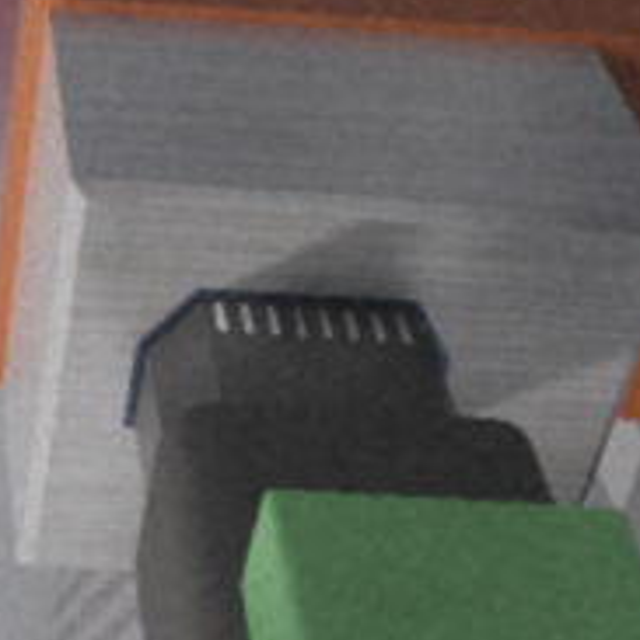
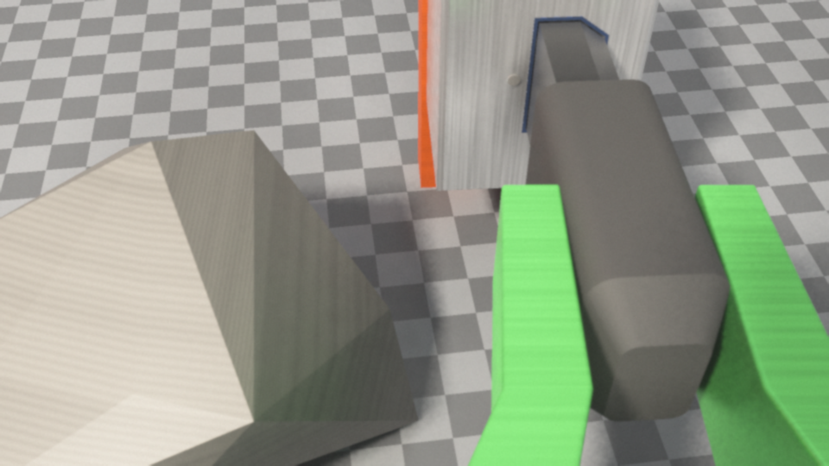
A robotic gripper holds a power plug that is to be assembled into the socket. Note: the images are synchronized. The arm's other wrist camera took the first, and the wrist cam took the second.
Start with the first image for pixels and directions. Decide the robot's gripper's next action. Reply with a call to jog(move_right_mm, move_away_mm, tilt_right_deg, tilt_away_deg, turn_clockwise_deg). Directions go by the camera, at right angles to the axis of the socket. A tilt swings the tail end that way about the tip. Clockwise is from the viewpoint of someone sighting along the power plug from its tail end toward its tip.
jog(0.0, 0.0, 0, 0, 0)
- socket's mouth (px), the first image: [291, 367]
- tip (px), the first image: [291, 368]
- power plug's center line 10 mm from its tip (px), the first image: [313, 452]
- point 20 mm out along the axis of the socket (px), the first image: [337, 544]
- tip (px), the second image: [564, 78]
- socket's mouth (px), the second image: [564, 77]
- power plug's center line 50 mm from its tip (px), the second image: [639, 328]
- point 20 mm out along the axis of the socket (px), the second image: [589, 161]
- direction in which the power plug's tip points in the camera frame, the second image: [-0.06, -0.72, 0.69]
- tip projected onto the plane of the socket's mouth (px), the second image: [564, 77]
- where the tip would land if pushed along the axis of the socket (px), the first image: [291, 367]
